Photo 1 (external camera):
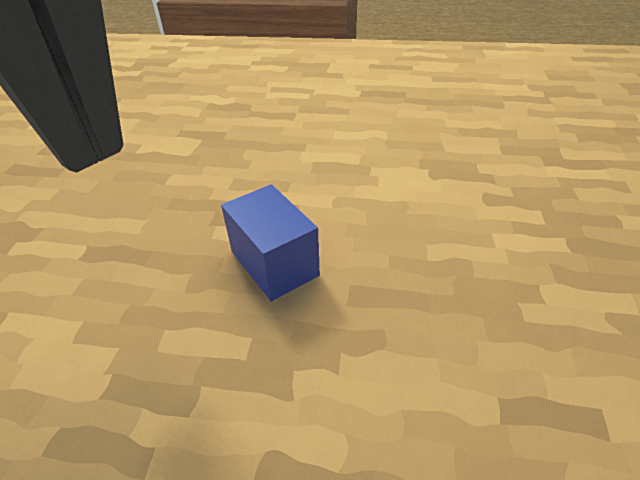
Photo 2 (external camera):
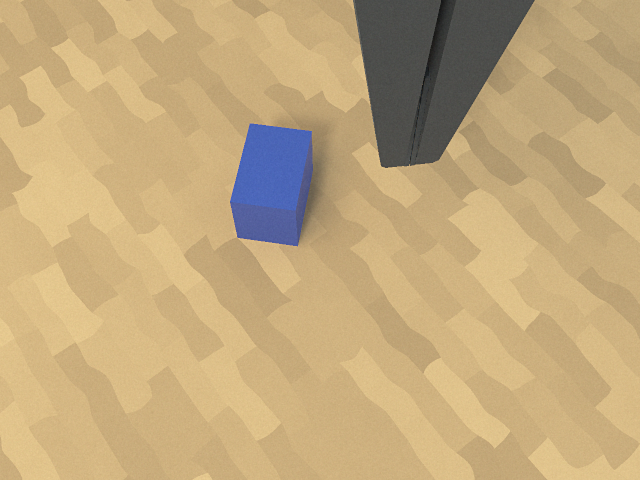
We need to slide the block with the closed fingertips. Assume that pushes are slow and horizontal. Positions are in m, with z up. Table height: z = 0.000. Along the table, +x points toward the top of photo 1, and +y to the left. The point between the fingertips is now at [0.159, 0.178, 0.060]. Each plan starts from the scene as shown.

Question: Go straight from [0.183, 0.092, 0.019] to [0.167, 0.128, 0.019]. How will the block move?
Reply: It slides, and turns clockwise by about 45° (seen from above).

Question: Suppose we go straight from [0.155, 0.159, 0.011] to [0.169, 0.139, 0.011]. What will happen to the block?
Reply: It slides along with almost no turn.

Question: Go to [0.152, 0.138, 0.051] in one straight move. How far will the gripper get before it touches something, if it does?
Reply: All the way
